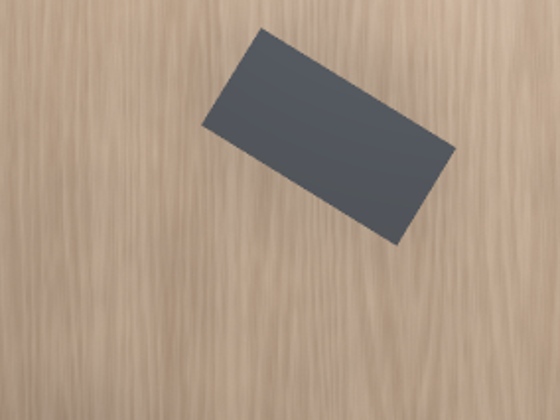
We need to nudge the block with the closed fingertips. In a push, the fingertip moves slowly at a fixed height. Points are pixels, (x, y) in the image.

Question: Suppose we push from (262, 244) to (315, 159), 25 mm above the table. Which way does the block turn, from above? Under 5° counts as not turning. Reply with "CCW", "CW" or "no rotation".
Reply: no rotation
